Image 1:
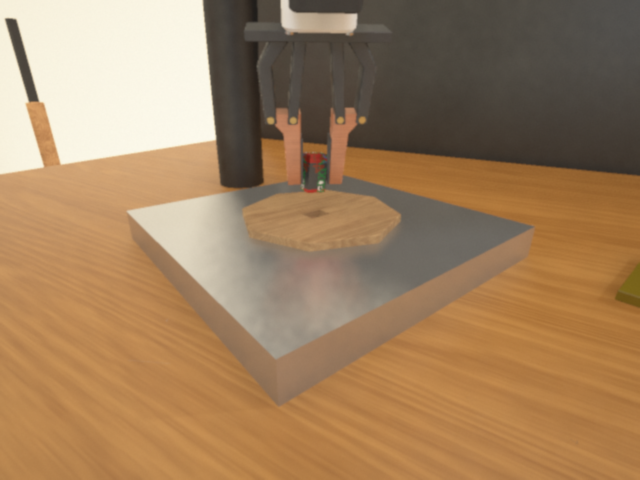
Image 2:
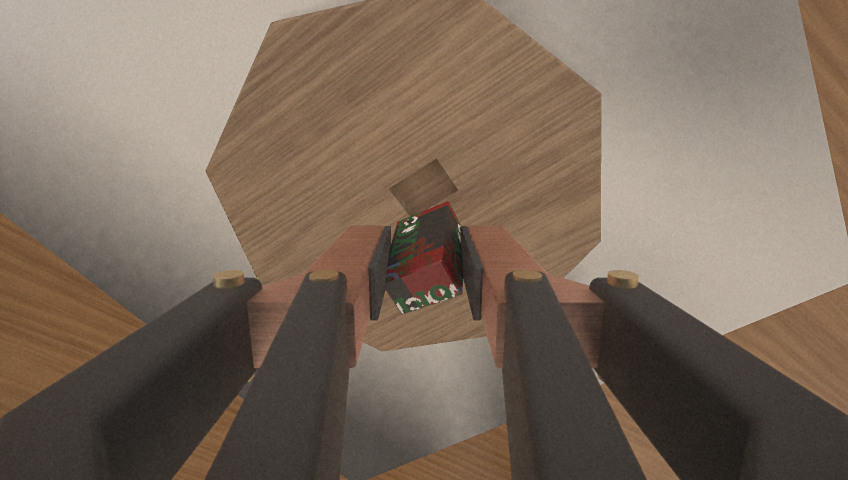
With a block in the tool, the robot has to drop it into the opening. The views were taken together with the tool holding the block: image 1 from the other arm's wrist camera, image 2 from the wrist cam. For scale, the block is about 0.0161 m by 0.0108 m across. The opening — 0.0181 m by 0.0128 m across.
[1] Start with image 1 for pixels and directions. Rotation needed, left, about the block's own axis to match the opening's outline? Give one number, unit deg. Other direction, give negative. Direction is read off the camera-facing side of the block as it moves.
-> -6.7

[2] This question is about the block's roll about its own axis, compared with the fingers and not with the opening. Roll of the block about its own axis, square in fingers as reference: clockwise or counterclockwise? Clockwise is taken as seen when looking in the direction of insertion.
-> Counterclockwise

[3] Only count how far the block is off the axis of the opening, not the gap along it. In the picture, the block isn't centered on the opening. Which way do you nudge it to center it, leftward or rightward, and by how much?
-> Rightward, 2 mm

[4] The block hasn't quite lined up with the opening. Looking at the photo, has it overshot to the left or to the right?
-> It has overshot to the left.

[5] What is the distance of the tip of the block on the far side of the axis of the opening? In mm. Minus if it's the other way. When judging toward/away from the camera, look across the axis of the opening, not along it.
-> 3

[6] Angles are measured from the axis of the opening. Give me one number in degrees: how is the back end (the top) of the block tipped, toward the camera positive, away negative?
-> -1.9°

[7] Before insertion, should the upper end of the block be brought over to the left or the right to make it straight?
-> left

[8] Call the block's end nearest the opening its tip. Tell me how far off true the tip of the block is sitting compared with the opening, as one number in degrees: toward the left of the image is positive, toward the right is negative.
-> 5.0°
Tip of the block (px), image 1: x=312, y=191
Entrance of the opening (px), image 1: x=315, y=213
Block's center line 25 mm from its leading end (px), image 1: x=315, y=159
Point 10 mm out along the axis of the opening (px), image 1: x=315, y=201
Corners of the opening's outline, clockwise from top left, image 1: x=302, y=214, x=319, y=209, x=329, y=213, x=311, y=218
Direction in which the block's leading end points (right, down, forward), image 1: [-0.09, 0.93, 0.36]
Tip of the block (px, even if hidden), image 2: x=431, y=225
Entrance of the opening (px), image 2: x=423, y=189
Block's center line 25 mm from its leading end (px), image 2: x=422, y=278
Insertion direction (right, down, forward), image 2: [0.00, -0.52, 0.85]
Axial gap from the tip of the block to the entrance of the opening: 18 mm
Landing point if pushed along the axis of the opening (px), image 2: x=430, y=198
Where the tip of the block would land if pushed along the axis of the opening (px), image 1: x=312, y=212
